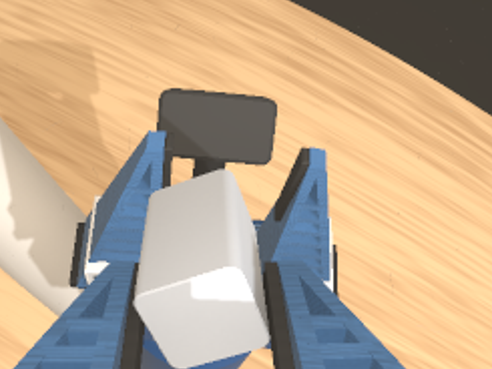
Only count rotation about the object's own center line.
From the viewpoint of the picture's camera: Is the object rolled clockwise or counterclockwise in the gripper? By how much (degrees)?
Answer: 20° counterclockwise
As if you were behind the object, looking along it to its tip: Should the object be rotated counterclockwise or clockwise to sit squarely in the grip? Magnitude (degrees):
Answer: 20° clockwise
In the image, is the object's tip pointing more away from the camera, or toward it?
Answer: Away
